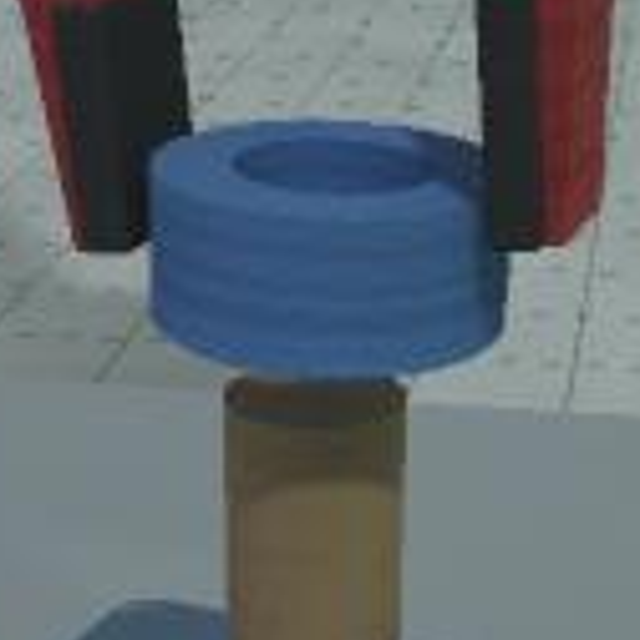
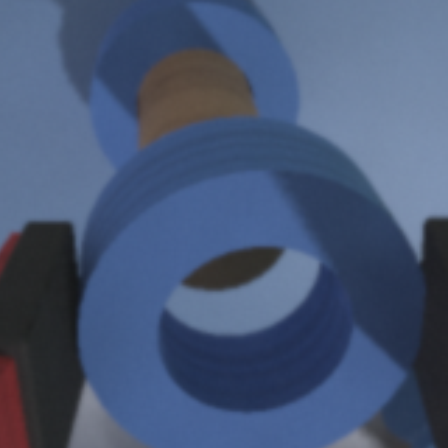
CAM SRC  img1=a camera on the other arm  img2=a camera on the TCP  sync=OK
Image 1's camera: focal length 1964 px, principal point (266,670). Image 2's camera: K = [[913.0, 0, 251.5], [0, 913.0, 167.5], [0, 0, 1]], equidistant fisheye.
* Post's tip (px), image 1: (314,394)
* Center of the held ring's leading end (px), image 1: (327,315)
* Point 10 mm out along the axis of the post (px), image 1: (315,300)
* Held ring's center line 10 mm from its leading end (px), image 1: (331,218)
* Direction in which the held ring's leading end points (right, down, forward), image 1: [-0.03, 0.87, 0.50]
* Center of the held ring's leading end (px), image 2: (235,262)
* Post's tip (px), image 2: (216,224)
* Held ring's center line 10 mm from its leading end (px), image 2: (249,307)
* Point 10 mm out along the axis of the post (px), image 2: (223,263)
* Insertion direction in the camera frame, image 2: [-0.11, -0.38, 0.92]
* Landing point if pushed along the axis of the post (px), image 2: (228,227)
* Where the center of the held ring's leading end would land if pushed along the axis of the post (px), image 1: (326,397)
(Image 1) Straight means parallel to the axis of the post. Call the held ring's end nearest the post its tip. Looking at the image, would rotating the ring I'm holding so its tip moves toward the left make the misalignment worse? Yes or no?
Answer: Yes
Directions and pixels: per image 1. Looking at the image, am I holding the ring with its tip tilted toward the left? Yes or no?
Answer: Yes
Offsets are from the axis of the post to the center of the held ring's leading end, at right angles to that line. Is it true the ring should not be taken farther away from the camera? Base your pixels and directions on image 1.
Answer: No
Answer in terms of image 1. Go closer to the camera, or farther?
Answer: Farther.
